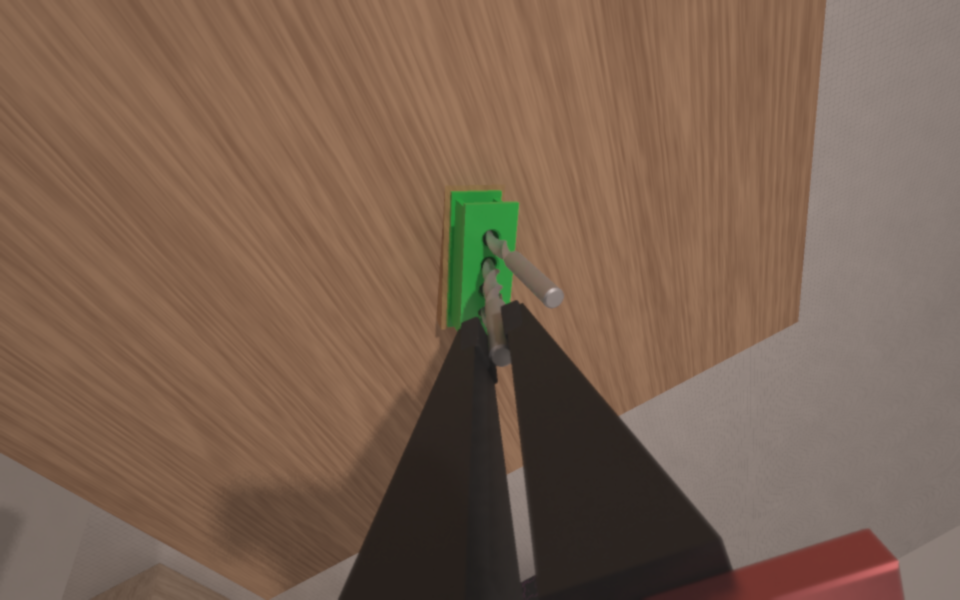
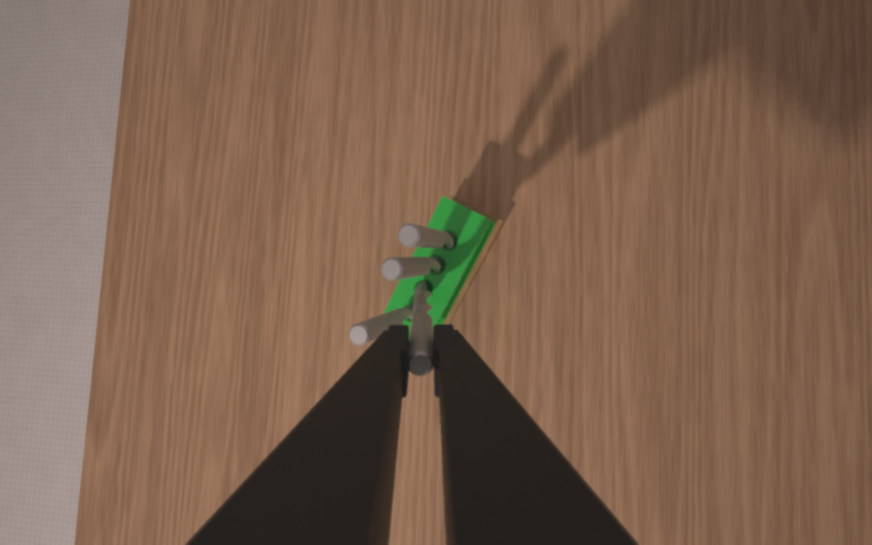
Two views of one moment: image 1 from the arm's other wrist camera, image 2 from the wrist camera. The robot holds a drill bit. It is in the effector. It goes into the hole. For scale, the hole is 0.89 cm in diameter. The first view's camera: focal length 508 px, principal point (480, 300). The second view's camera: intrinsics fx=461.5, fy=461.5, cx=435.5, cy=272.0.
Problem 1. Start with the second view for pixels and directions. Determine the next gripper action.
Tilt the drill bit's rear end 14° up in the image and 11° away from the camera, pivoting on its leading end. Then push it straight in.
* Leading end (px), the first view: (490, 265)
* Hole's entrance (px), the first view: (489, 265)
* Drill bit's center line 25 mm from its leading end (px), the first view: (492, 283)
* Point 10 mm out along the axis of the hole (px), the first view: (496, 272)
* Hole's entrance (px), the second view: (423, 288)
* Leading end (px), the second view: (423, 288)
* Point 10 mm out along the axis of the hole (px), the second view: (418, 290)
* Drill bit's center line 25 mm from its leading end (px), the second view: (422, 302)
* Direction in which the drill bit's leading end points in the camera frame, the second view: [-0.02, -0.22, 0.97]
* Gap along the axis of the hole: 1.0 mm
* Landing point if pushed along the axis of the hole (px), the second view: (423, 288)
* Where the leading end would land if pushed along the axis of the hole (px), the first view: (489, 265)
